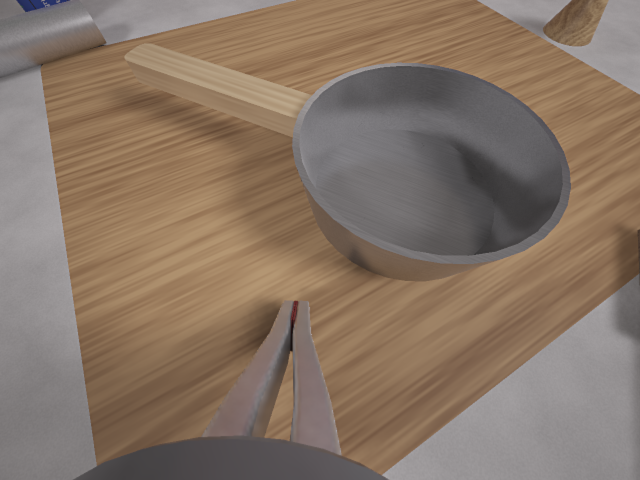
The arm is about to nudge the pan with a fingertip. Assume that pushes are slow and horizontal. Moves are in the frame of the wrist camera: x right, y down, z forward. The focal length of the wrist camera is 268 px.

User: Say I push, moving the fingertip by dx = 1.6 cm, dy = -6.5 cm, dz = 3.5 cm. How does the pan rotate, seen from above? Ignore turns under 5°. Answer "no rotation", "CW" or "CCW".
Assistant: CW

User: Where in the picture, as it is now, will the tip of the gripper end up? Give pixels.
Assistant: (327, 191)
